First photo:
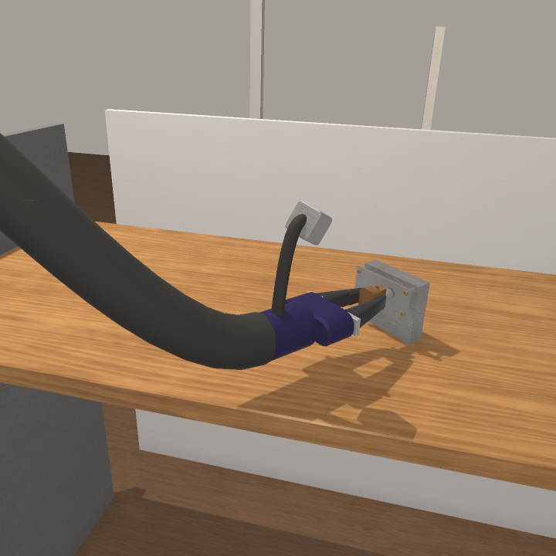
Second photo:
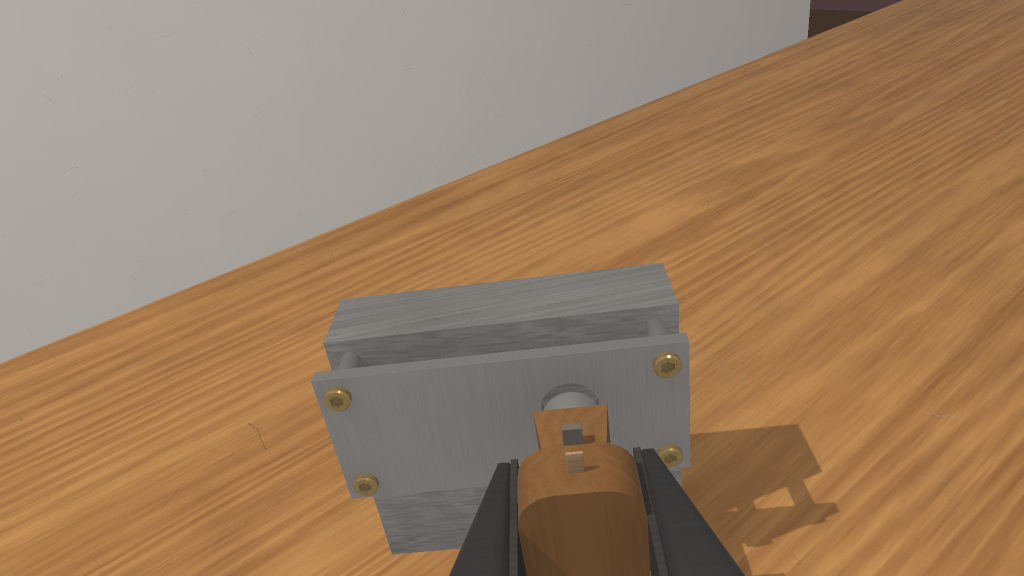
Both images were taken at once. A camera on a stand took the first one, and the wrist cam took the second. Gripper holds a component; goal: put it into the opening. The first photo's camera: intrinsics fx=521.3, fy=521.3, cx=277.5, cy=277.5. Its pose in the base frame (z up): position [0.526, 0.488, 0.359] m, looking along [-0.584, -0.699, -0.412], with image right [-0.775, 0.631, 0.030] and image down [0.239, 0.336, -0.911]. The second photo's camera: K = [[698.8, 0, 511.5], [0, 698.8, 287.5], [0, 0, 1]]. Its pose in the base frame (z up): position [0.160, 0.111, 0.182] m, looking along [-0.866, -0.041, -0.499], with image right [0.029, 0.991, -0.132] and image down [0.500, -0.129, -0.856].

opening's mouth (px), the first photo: [390, 293]
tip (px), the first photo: [388, 293]
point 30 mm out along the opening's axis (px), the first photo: [374, 298]
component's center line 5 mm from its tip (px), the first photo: [386, 294]
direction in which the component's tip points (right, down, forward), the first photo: [0.80, -0.22, 0.56]
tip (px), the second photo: [571, 413]
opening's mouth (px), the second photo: [570, 406]
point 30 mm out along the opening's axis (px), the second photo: [579, 497]
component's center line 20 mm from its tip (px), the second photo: [577, 472]
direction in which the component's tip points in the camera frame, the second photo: [0.00, -0.50, 0.87]
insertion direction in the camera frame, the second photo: [0.00, -0.50, 0.86]
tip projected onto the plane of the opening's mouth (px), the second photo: [570, 406]
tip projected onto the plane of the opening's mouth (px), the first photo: [390, 293]

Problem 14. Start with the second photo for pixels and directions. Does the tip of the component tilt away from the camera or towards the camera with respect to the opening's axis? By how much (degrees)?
0°
